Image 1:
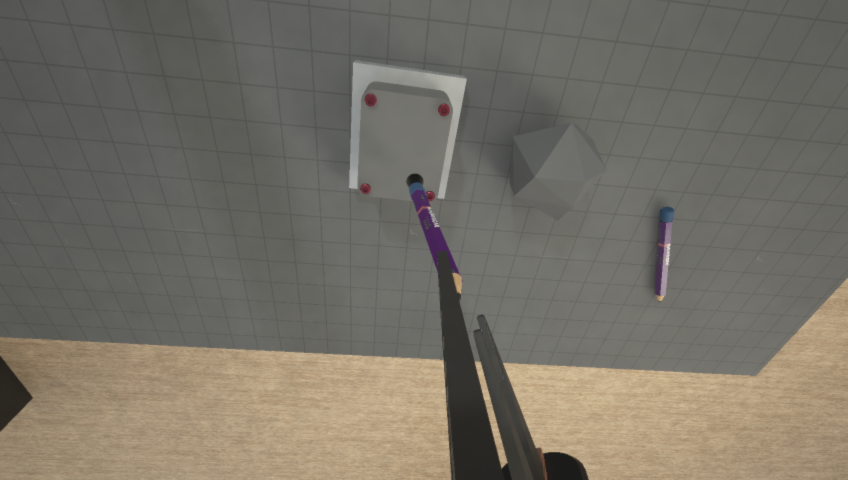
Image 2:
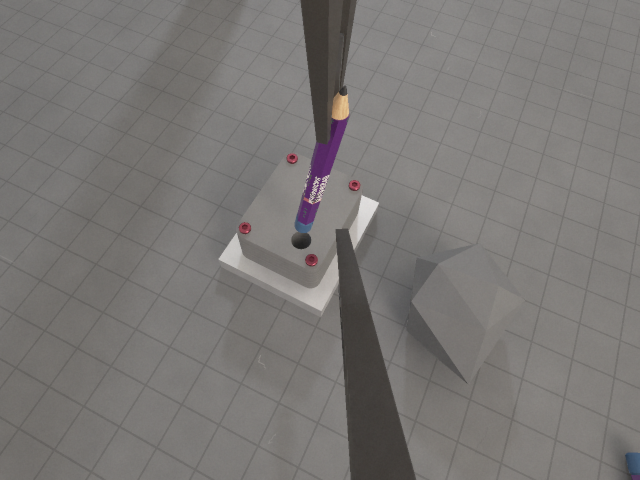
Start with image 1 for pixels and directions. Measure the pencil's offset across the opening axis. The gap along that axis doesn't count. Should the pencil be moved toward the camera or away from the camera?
away from the camera

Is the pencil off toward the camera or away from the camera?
toward the camera

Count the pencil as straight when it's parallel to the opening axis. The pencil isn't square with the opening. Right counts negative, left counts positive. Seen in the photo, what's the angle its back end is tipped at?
-8°
